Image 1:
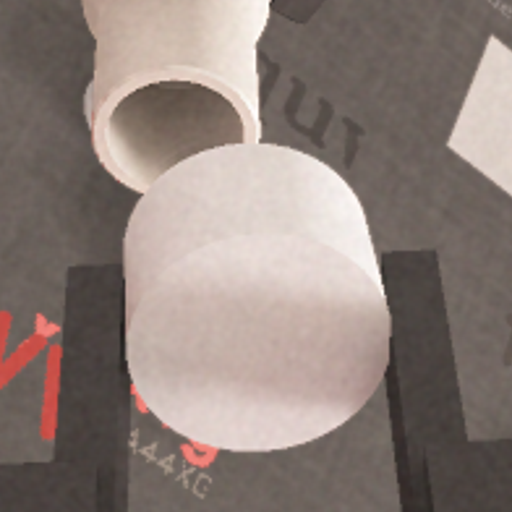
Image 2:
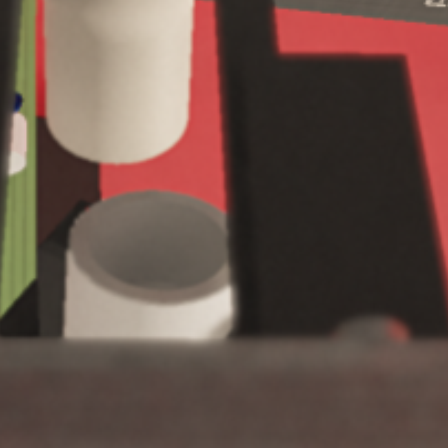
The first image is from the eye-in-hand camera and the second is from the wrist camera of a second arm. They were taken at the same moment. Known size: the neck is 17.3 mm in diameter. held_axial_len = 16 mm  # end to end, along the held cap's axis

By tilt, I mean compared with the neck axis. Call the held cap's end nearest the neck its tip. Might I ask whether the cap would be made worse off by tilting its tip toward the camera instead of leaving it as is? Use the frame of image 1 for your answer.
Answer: No
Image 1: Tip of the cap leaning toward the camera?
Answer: No
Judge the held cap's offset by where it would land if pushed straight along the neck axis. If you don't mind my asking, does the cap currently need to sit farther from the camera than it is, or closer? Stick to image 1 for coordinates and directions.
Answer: farther
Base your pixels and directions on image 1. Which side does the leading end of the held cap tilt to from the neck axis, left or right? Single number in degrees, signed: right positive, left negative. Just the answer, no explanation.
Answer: -3
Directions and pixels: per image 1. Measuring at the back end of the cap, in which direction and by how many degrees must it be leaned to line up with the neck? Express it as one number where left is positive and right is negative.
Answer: +3°
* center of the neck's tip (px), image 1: x=175, y=136
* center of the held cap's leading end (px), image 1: x=246, y=249
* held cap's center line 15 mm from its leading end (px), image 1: x=259, y=341
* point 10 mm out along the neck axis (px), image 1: x=175, y=199
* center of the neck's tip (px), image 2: x=117, y=114
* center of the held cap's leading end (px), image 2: x=158, y=243
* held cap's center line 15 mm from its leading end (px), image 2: x=151, y=335
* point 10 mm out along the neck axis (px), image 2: x=116, y=173
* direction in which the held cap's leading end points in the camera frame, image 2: [0.06, -0.91, -0.40]
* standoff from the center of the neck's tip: 18 mm
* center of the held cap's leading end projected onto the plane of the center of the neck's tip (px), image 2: x=162, y=137
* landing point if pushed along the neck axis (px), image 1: x=241, y=130
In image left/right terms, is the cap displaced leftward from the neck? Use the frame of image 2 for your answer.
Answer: No
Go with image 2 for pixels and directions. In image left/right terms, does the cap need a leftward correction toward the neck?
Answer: Yes
